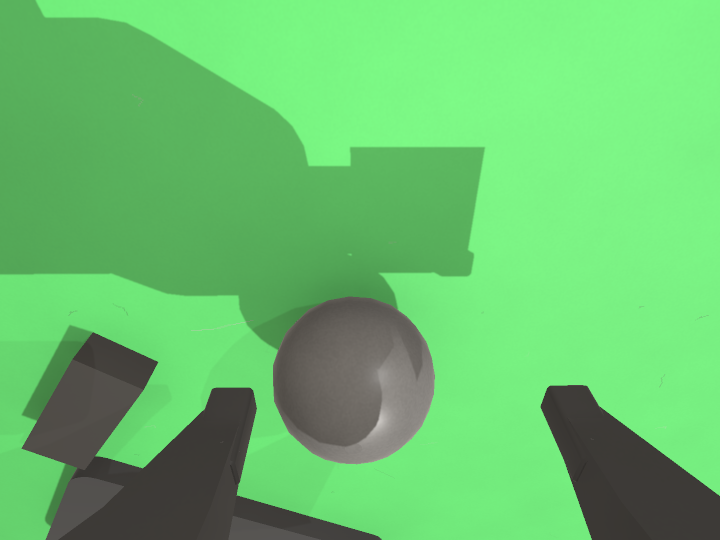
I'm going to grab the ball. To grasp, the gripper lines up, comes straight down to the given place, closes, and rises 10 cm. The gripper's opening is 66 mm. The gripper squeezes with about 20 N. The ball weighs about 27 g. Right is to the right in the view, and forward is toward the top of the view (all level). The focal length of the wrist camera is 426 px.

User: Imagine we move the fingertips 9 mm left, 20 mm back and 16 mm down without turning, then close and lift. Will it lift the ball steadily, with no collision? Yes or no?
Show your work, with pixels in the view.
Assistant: Open fingertips: (243, 401) and (474, 399)
Their height above the table: 24 mm
Way in: clear.
The fingers overlap it by 20 mm from their tips.
Width at the pads: 42 mm
Once gripped, the pads press on it about 20° from head-on.
Weight: about 27 g
Center of mass: (353, 376), 8 mm horizontally from the middle of where it's gripped
The pads can hold that.
Answer: Yes

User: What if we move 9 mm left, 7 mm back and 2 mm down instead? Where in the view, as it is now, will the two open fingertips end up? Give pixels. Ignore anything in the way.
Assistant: (221, 410) and (493, 408)

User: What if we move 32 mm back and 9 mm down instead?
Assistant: (276, 446) and (505, 444)

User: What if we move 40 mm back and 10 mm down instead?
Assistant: (280, 462) and (499, 460)

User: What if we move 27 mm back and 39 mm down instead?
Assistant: (288, 359) and (482, 358)

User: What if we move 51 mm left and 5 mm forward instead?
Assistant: (22, 385) and (320, 383)

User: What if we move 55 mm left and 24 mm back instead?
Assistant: (55, 462) and (310, 460)

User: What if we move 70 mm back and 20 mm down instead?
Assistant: (292, 482) and (476, 481)

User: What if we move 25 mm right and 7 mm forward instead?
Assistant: (362, 377) and (659, 375)
